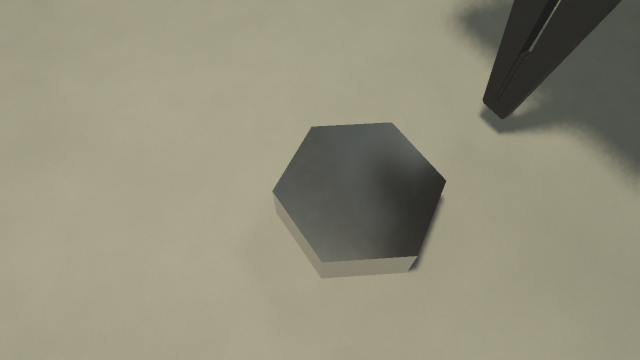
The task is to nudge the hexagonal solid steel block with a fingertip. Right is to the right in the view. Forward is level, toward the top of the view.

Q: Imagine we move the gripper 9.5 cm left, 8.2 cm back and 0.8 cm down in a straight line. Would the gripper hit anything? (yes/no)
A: yes
